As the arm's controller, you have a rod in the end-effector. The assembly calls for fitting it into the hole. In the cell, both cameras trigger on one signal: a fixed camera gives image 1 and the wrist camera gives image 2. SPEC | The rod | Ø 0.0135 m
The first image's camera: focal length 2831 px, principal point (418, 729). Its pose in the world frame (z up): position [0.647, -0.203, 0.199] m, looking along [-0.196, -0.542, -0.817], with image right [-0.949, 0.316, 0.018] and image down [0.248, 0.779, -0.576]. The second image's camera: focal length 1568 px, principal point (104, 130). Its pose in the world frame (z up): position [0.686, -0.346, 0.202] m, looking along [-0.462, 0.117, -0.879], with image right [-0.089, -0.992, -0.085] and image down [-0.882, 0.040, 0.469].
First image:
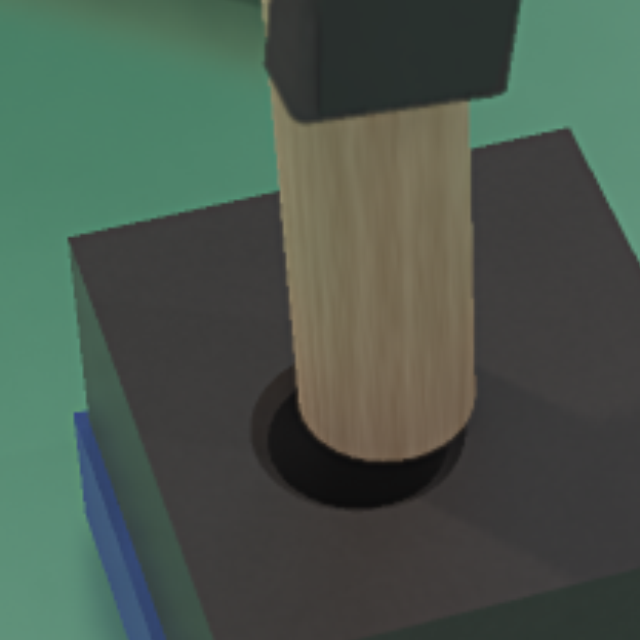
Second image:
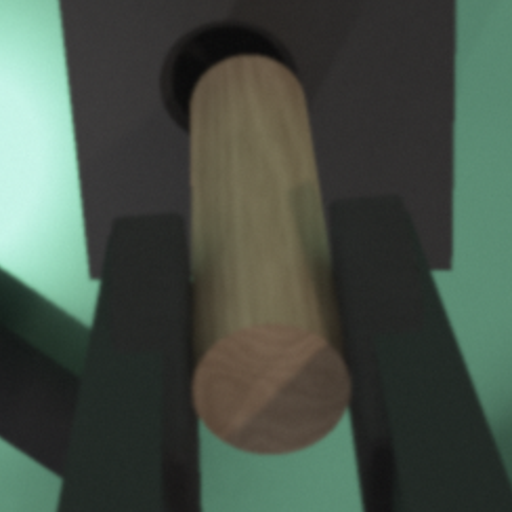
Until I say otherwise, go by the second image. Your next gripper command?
Swing the rod's rear end 2° left and 2° to the far side, pivoting on its tip. Shift the rod 2.3 mm left and 2.8 mm to the near side. Then push it straight in.
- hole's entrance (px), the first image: (358, 428)
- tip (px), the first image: (386, 395)
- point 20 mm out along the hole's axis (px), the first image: (358, 240)
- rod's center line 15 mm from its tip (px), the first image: (378, 252)
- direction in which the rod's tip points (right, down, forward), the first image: [0.03, 0.60, 0.80]
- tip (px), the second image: (248, 108)
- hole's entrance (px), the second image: (228, 84)
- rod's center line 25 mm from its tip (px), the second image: (256, 210)
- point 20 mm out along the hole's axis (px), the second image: (226, 168)
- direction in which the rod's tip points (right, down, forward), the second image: [0.05, -0.43, 0.90]
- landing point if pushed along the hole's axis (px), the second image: (248, 106)
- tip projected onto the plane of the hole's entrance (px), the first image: (386, 399)
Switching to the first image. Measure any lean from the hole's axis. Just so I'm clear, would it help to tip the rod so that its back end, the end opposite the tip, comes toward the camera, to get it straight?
Yes
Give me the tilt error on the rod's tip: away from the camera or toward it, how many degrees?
Toward the camera, 2°
